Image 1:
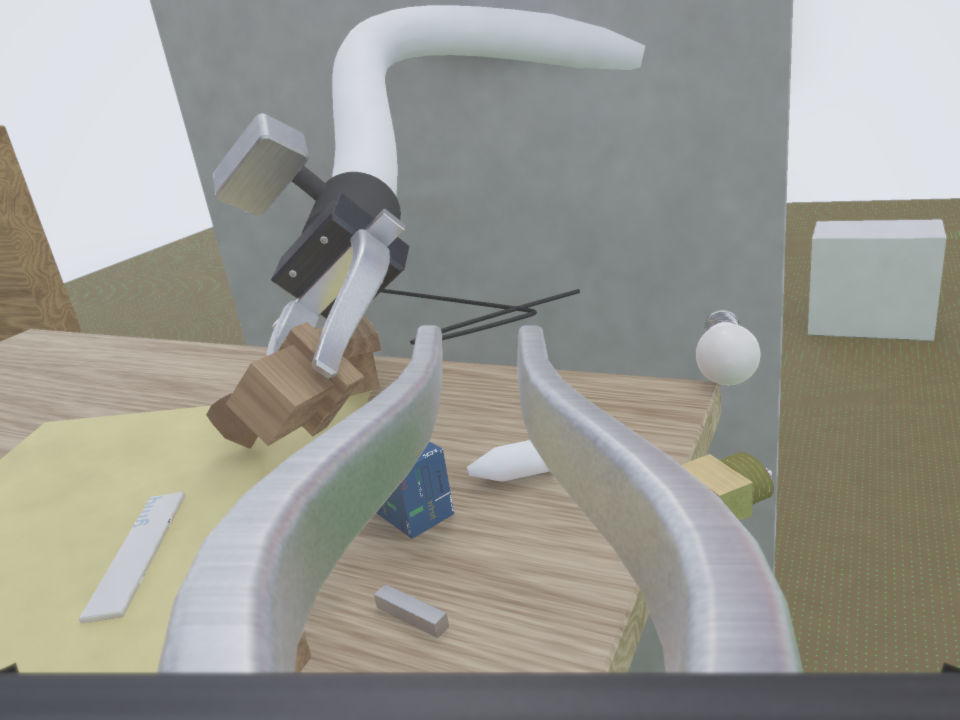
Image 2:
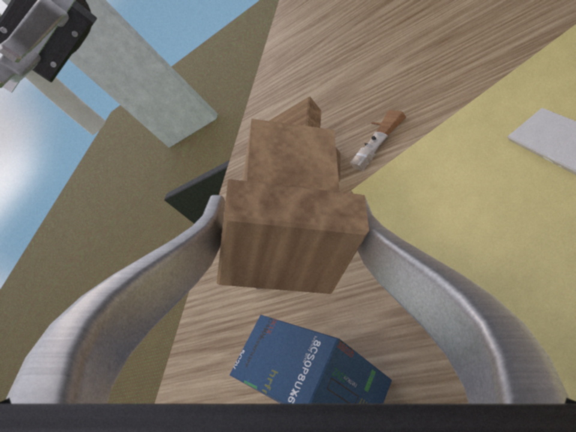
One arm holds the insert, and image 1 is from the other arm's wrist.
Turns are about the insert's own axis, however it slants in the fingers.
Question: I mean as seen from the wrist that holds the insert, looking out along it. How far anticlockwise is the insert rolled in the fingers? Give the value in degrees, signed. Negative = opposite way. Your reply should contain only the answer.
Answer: -10

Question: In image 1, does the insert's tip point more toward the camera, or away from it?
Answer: toward

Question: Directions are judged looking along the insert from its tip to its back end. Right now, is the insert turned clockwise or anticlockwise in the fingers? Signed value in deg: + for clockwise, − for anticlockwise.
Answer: -10

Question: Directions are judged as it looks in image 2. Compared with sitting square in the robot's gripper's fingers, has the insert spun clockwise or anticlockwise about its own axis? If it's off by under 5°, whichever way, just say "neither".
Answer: clockwise

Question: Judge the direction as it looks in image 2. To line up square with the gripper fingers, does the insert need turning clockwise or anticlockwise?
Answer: anticlockwise
